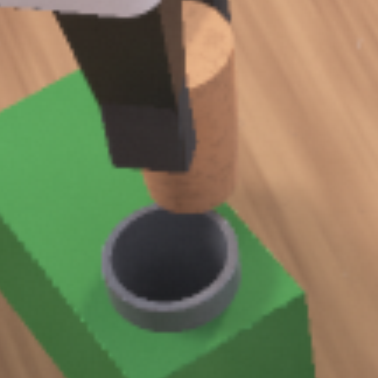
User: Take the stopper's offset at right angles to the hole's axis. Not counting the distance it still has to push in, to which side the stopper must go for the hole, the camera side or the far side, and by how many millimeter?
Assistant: To the camera side, 19.2 mm.

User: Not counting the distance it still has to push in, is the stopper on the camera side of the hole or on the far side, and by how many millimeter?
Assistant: On the far side, 19.2 mm.

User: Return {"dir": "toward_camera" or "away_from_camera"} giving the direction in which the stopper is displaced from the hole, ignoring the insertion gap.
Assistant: {"dir": "away_from_camera"}

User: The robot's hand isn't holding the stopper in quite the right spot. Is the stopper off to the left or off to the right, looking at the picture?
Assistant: It's off to the right.
